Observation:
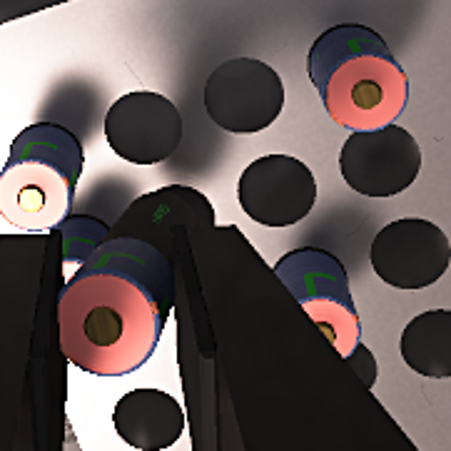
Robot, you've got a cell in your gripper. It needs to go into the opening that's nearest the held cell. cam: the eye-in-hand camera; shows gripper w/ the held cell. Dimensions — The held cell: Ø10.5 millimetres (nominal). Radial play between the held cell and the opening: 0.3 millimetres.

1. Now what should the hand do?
Tilt the cell's back end 6° right and 12° to the far side, pivoting on its tip. Shift the cell 2.3 mm right and 3.2 mm to the far side. Then slide it straight in.
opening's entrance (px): [177, 220]
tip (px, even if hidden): [160, 229]
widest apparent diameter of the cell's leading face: 76 px
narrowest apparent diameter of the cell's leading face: 72 px
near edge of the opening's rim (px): [178, 184]
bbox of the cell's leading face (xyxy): [124, 192, 197, 265]
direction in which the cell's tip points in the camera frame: [0.22, -0.04, 0.98]
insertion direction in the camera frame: [0.12, -0.25, 0.96]

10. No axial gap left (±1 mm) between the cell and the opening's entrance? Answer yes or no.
no
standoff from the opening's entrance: 10.7 mm
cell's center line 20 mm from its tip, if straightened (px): [156, 299]
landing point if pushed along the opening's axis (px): [162, 199]
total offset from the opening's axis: 3.9 mm
